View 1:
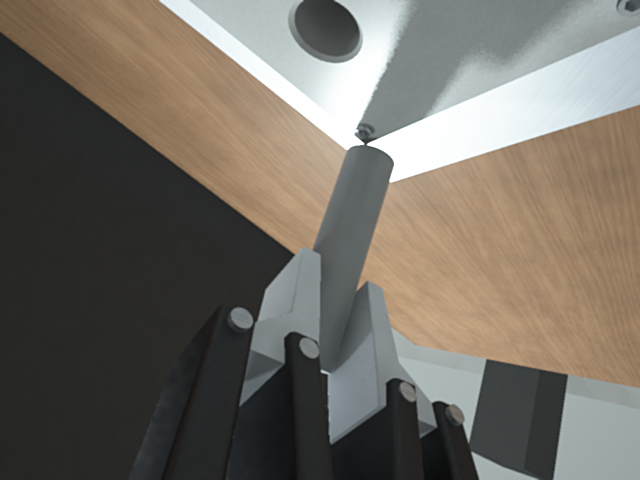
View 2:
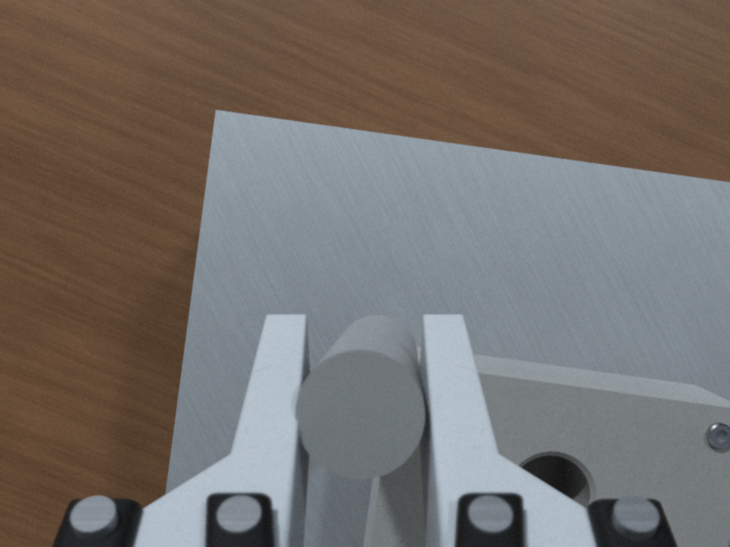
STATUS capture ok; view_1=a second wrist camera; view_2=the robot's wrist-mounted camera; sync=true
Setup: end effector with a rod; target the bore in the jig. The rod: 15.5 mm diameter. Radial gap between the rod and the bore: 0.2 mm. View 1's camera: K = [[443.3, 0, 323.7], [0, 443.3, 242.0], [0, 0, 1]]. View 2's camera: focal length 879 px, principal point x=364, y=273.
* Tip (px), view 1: x=370, y=159
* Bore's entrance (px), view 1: x=325, y=31
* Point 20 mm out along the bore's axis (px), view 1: x=293, y=98
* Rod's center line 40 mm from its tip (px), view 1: x=331, y=279
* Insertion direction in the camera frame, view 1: [0.33, -0.87, 0.35]
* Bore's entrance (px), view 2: x=551, y=496
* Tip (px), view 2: x=377, y=355
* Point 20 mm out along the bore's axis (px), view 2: x=575, y=531
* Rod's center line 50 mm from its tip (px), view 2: x=365, y=395
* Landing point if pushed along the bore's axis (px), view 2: x=376, y=353
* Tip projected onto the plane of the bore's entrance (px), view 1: x=372, y=153

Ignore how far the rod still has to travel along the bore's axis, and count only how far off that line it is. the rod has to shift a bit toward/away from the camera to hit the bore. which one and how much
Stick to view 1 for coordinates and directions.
toward, 38 mm

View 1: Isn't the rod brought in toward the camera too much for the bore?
No

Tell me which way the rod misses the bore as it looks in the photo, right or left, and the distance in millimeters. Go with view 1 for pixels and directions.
Right, 23 millimeters

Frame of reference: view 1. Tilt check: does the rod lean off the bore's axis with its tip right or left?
Left

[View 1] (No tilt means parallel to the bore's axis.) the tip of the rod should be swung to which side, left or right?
right

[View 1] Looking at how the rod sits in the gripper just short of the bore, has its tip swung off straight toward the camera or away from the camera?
Its tip has swung 2° toward the camera.

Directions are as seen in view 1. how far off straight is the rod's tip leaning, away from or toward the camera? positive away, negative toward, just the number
-2°
